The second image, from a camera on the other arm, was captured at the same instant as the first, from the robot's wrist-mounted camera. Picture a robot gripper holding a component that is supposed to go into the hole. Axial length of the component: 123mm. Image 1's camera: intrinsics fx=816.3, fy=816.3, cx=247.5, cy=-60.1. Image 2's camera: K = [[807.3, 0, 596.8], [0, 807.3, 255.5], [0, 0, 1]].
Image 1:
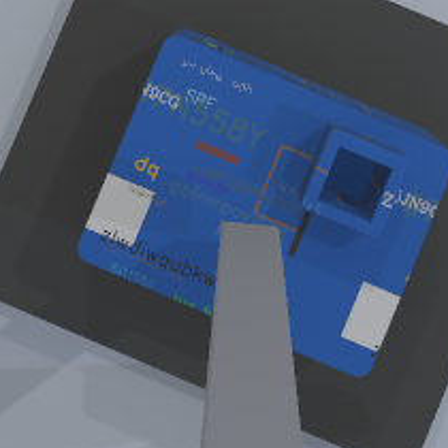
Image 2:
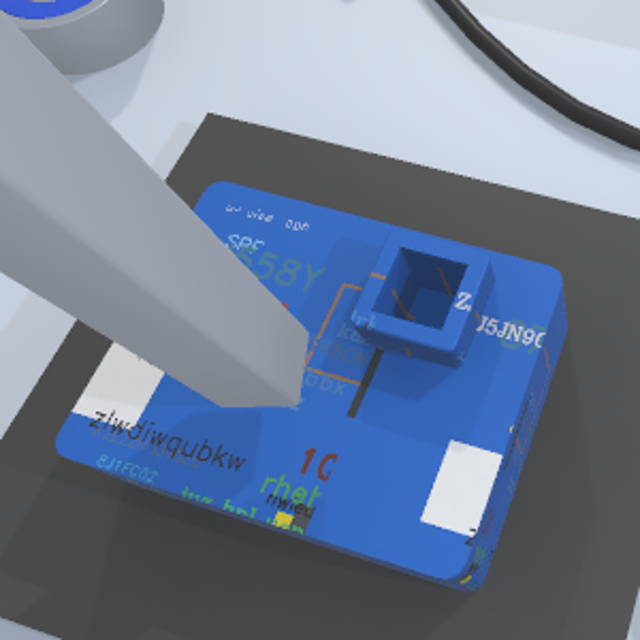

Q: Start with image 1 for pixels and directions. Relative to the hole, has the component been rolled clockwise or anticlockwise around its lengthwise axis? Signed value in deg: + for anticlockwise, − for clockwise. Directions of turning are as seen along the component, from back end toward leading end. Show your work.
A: Across its leading end, its midline runs from (218, 250) to (276, 255)
Matched to the hole, that would run from (221, 241) to (274, 264)
So it's rolled about 17° anticlockwise
Final answer: 17
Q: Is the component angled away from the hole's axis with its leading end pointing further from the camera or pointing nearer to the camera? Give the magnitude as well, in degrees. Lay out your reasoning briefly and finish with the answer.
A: Leading end at (247, 252)
50 mm back along its center line: (247, 350)
If it were straight, that would be at (247, 342)
The difference has a component of 8.1 px further from the camera
At about 5.16 px/mm, that's 8.1 / 5.16 = 1.6 mm
Its back end leans asin(1.6 / 50) = 2° that way, so its leading end points nearer to the camera
Final answer: 2 degrees nearer
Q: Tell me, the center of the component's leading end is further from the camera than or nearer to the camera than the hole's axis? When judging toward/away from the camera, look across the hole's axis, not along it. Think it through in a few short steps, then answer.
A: Image 1: leading end at (247, 252), hole at (355, 184)
Image 2: leading end at (264, 367), hole at (420, 287)
Let g be the gap along the axis, d the offset away from image 1's camera, and s the offset to the right in image 1
s ≈ -31.2 mm
In image 1 it looks 3.3 mm out along the axis: 0.28 g + 0.93 d + 0.23 s = 3.3
In image 2 it looks -1.3 mm out along the axis: 0.47 g - 0.87 d - 0.15 s = -1.3
Solving: g = 5.2 mm, d = 9.7 mm
Final answer: Further
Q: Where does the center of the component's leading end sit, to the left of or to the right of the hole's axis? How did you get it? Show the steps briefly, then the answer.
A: Leading end at (247, 252), hole at (355, 184)
Gap along the axis ≈ 5.4 mm
Pushed straight in, it lands at (247, 245)
Its miss has a component of 117.7 px to the left
Scale that way ≈ 3.78 px/mm
Offset = 117.7 / 3.78 = 31.1 mm
Final answer: Left
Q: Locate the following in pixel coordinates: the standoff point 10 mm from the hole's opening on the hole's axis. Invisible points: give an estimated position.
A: (360, 195)
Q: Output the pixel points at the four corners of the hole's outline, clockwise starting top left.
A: (339, 146), (392, 168), (370, 222), (317, 200)
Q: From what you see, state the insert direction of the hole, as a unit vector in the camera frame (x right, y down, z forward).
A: [0.00, 0.03, 1.00]
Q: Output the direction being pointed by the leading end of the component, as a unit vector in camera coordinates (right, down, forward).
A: [0.00, 0.00, 1.00]
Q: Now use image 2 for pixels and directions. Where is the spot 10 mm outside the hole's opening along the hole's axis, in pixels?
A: (409, 265)
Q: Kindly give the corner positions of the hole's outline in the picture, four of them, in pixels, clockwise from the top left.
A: (400, 246), (468, 264), (441, 330), (371, 310)
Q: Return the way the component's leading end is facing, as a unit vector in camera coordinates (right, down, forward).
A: [0.01, 0.43, 0.90]
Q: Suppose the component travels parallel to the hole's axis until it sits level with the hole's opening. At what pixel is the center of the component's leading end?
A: (275, 377)
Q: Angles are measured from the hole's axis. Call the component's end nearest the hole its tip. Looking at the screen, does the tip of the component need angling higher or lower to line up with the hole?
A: Lower
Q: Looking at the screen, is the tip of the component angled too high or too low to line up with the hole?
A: Too high
